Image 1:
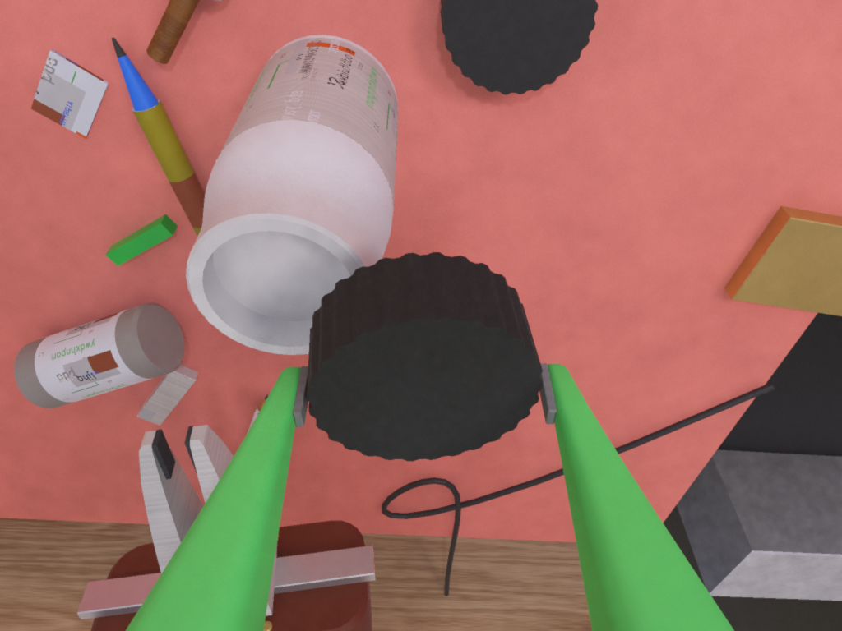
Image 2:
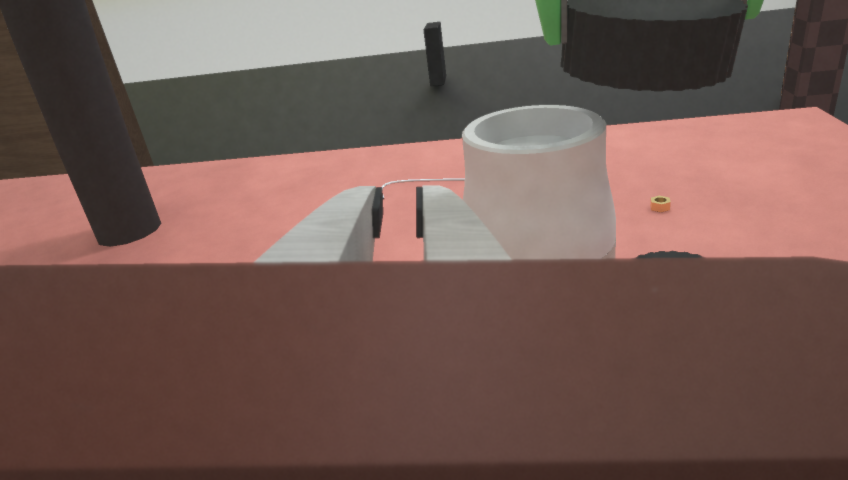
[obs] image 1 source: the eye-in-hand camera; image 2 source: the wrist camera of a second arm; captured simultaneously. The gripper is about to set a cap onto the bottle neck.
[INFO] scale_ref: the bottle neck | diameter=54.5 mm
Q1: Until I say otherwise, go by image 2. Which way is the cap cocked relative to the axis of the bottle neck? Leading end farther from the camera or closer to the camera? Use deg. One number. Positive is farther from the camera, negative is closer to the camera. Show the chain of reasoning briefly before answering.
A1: If it were straight, the cap would be seen about 76° from end-on
It's seen about 75° from end-on
Its tail end leans 76 - 75 = 1° closer to the camera, so its leading end points farther from the camera
Answer: +1
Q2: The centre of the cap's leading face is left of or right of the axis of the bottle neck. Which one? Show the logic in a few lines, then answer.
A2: Leading end at (642, 66), bottle neck at (532, 125)
Gap along the axis ≈ 17.2 mm
Pushed straight on, it lands at (640, 112)
Its miss has a component of 108.3 px right
Scale that way ≈ 2.73 px/mm
Offset = 108.3 / 2.73 = 39.7 mm
Answer: Right
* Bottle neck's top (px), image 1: (280, 293)
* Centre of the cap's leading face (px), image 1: (418, 334)
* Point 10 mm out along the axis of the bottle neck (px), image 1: (274, 316)
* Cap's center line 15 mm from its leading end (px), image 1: (423, 377)
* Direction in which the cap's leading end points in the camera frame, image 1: [-0.09, -0.71, 0.69]
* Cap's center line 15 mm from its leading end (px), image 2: (649, 23)
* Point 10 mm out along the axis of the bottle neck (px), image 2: (531, 99)
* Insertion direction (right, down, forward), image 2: [0.13, 0.87, 0.47]
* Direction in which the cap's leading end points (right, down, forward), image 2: [0.04, 0.85, 0.53]
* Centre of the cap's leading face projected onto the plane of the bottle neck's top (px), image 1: (418, 294)
